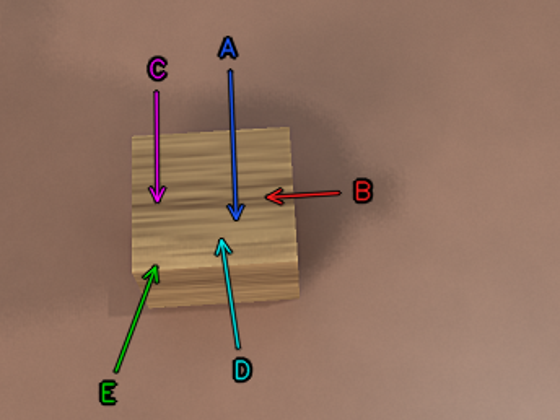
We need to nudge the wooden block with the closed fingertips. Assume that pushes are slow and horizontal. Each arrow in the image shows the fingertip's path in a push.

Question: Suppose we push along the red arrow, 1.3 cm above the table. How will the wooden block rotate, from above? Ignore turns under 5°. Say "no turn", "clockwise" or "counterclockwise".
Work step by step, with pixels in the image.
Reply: The push goes from (338, 193) to (268, 197).
In the image, it goes mostly left.
The center of mass is at (217, 219). Projected to the push's height, it's at (219, 226).
The push's line passes above the center of mass.
Pushing left, above the center of mass, turns it counterclockwise.
Answer: counterclockwise
